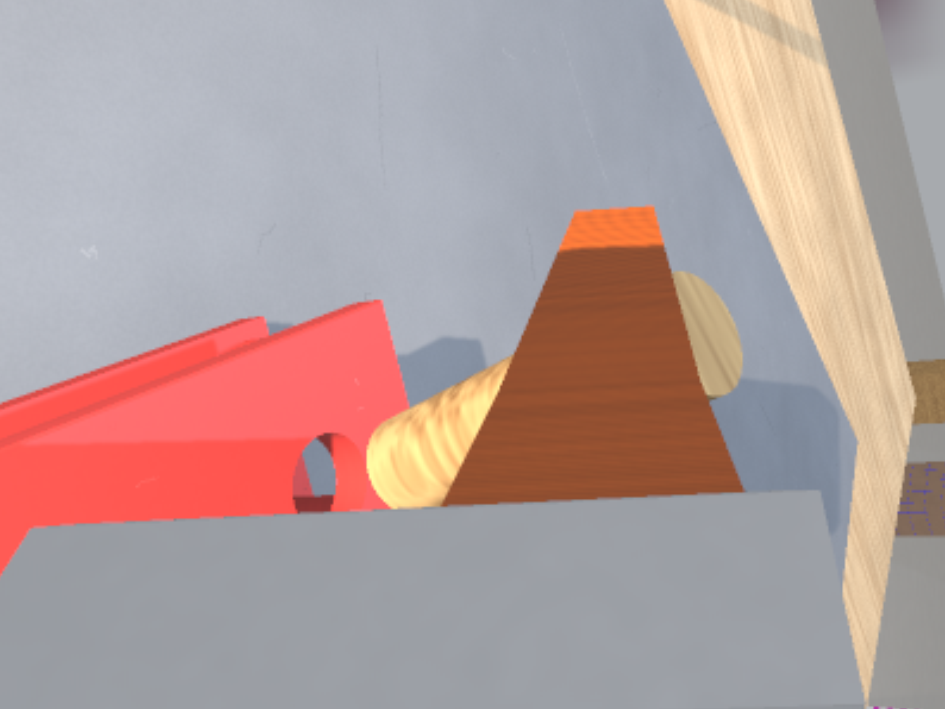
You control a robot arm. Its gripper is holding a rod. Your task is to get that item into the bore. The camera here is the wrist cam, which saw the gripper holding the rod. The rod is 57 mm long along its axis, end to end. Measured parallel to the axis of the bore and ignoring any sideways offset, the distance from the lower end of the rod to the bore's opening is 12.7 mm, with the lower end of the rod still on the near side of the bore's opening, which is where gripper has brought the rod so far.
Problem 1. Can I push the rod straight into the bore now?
No. Tilt the rod's rear end 13 degrees down in the image and 15 degrees away from the camera, pivoting on its tip. Move the rod 2.5 mm down in the image and 3.2 mm toward the camera. Then guide it straight in.
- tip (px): x=410, y=464
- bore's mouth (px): x=331, y=483
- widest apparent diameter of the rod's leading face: 102 px
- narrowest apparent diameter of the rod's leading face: 82 px
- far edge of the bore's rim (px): x=366, y=482
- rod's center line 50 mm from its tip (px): x=654, y=353
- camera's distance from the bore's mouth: 15.7 cm
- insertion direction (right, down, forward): [-0.88, 0.12, 0.47]
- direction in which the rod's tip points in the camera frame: [-0.70, 0.38, 0.61]
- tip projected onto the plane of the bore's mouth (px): x=346, y=467
